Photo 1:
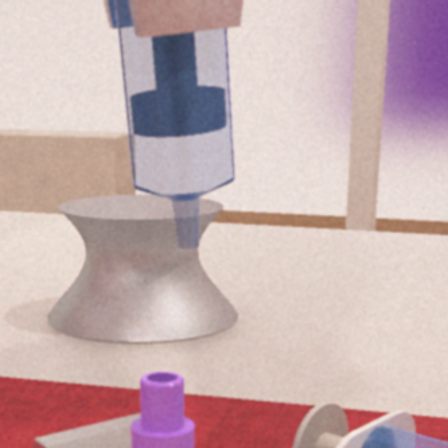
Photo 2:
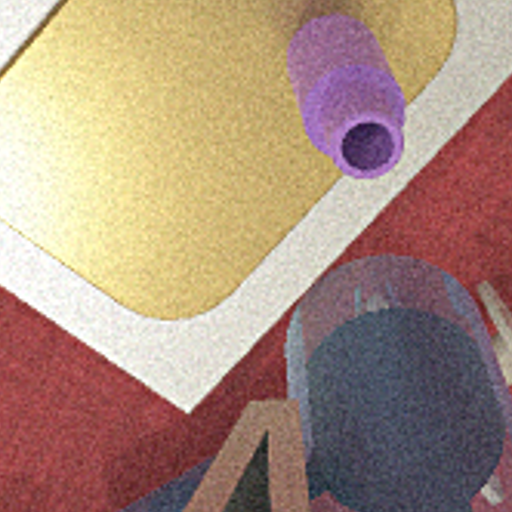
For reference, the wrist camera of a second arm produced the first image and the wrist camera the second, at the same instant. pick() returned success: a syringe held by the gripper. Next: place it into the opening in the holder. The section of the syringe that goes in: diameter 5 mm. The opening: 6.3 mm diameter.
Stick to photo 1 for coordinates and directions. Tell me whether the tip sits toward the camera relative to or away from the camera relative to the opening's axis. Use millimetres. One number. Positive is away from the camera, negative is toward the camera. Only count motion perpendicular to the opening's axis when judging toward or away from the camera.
-2.2
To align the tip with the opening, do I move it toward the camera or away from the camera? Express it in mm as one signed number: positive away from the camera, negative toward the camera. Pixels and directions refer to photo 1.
2.2
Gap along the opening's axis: 26.7 mm
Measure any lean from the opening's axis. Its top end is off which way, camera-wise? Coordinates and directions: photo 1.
Toward the camera.
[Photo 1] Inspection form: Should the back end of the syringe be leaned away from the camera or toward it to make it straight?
The back end should be leaned 6° away from the camera.
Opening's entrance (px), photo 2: (367, 146)
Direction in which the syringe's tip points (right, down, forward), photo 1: [0.08, 0.91, 0.42]
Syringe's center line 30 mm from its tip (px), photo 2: (407, 446)
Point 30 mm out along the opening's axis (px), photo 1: (160, 226)
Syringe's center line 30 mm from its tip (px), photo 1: (176, 79)
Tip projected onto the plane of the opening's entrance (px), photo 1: (188, 380)
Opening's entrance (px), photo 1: (162, 377)
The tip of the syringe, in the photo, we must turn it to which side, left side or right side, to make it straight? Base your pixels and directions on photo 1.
left
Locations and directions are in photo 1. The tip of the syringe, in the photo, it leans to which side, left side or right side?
right
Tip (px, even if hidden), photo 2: (374, 295)
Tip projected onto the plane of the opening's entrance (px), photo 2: (337, 182)
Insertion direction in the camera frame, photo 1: [0.00, 0.95, 0.32]
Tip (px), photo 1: (189, 245)
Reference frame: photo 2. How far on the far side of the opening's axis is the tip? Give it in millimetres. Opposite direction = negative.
3.1
